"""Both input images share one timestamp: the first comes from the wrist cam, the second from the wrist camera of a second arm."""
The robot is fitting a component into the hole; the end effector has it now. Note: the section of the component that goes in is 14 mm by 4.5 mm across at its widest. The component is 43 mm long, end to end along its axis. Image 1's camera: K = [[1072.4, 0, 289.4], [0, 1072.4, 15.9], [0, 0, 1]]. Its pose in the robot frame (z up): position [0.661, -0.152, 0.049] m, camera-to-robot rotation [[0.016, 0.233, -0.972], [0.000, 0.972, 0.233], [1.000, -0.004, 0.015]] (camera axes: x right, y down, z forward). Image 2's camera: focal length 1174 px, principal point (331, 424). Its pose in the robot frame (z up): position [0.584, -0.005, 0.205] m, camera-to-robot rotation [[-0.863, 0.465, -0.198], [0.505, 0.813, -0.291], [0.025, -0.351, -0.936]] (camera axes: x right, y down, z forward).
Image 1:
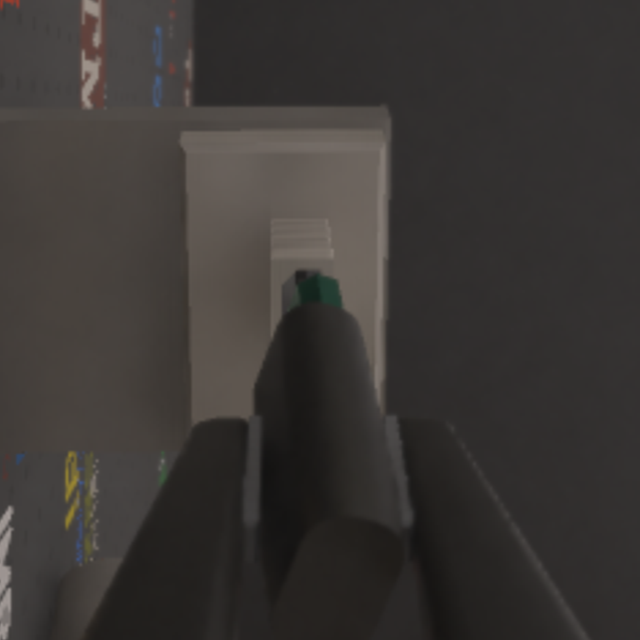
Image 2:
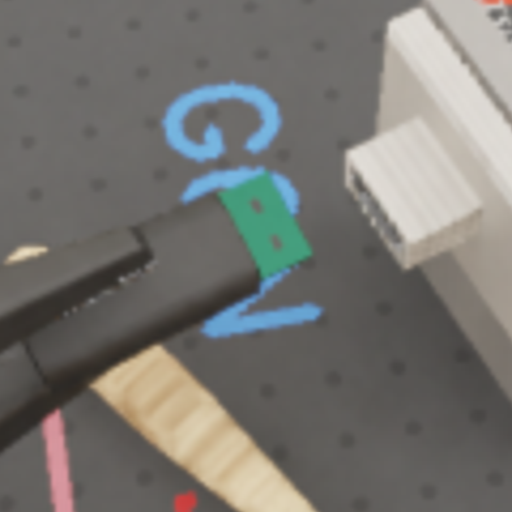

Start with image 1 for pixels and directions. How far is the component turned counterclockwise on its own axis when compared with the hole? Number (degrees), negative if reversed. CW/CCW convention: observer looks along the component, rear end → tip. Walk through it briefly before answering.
Across its tip, its midline runs from (284, 317) to (318, 326)
Matched to the hole, that would run from (283, 322) to (319, 321)
So it's rolled about 19° clockwise
So: -19

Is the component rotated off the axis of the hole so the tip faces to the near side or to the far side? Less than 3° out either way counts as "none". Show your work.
Tip at (301, 322)
30 mm back along its center line: (323, 487)
If it were straight, that would be at (309, 480)
The difference has a component of 7.8 px to the far side
At about 8.99 px/mm, that's 7.8 / 8.99 = 0.9 mm
Its rear end leans asin(0.9 / 30) = 2° that way, so its tip points to the near side
So: none

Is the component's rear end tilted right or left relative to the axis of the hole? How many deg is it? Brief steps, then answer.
Tip at (301, 322)
30 mm back along its center line: (323, 487)
If it were straight, that would be at (309, 480)
The difference has a component of 13.8 px right
At about 10.33 px/mm, that's 13.8 / 10.33 = 1.3 mm
Its rear end leans asin(1.3 / 30) = 2° that way, so its tip points left
So: right, 2°

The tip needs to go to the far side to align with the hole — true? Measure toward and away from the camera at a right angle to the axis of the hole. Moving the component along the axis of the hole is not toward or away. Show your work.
Image 1: tip at (301, 322), hole at (301, 318)
Image 2: tip at (288, 215), hole at (376, 211)
Let g be the gap along the axis, d the offset away from image 1's camera, and s the offset to the right in image 1
s ≈ 0.0 mm
In image 1 it looks 0.4 mm out along the axis: 0.49 g + 0.87 d = 0.4
In image 2 it looks 11.9 mm out along the axis: 0.95 g - 0.15 d - 0.27 s = 11.9
Solving: g = 11.6 mm, d = -6.1 mm
So: yes
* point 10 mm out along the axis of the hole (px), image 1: (303, 359)
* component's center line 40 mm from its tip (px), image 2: (44, 336)
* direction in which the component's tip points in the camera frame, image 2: [0.85, -0.47, 0.25]
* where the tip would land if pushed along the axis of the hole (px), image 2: (355, 182)
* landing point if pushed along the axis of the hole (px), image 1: (299, 278)

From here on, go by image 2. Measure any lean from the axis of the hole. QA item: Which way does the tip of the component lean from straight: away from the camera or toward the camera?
The tip leans 3° away from the camera.

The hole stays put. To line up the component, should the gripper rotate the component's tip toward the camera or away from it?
Rotate the tip 3° toward the camera.
